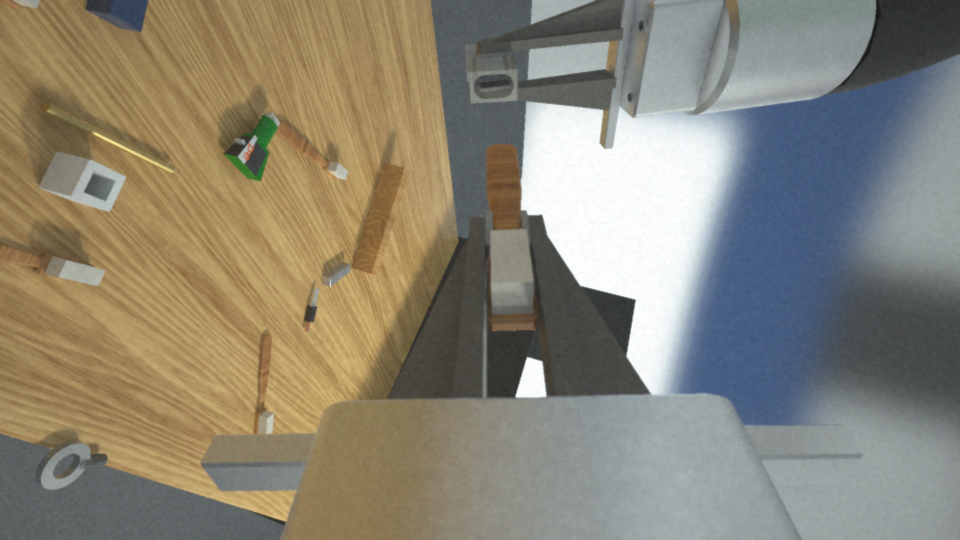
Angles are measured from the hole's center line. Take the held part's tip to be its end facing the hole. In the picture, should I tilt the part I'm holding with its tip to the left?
Yes
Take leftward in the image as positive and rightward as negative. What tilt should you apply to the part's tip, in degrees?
2°
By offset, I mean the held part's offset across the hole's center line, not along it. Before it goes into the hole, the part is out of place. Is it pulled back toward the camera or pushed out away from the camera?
Pushed out
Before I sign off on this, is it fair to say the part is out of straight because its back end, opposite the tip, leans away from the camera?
No
